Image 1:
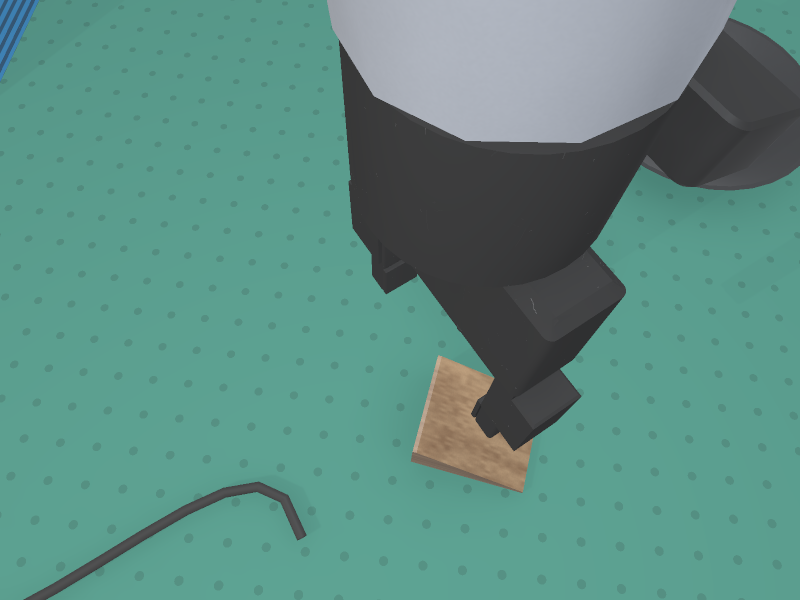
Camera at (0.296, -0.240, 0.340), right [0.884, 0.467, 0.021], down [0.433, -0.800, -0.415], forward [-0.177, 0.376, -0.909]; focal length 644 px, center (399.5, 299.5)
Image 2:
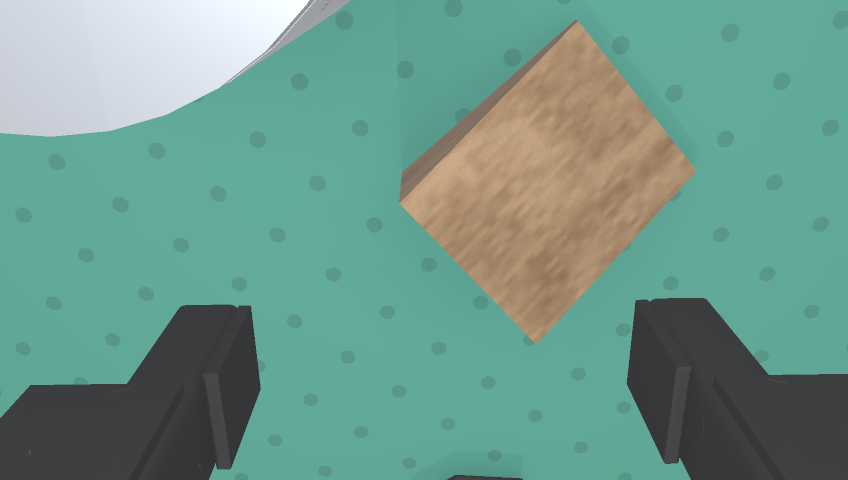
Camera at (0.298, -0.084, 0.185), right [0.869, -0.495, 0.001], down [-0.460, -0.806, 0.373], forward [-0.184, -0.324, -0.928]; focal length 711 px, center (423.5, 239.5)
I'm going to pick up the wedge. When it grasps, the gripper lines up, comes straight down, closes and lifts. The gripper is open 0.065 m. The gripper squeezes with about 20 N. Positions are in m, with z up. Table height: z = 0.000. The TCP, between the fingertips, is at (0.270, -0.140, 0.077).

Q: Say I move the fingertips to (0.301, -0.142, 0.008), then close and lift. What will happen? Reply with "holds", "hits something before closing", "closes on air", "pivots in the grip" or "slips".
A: hits something before closing

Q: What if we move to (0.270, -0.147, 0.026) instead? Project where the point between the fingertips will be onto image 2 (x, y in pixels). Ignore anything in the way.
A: (451, 260)

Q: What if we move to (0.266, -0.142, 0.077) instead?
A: (428, 362)

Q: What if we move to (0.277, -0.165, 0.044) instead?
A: (518, 341)
